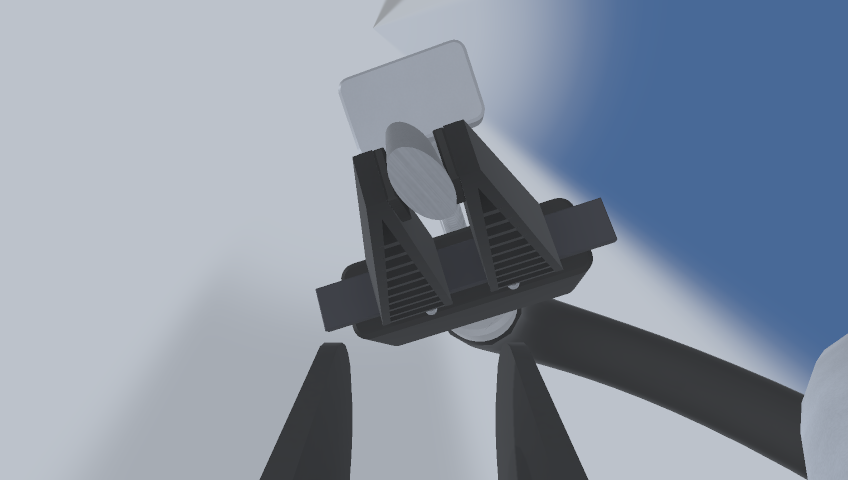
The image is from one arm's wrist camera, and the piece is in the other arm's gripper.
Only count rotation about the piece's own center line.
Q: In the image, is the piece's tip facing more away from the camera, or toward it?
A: toward
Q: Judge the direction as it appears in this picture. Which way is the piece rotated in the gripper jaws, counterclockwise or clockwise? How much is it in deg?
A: 22° counterclockwise
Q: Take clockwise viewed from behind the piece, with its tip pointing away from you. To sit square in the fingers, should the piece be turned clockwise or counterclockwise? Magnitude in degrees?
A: 22° counterclockwise
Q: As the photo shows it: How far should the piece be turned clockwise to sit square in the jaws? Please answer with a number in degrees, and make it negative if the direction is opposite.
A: 22
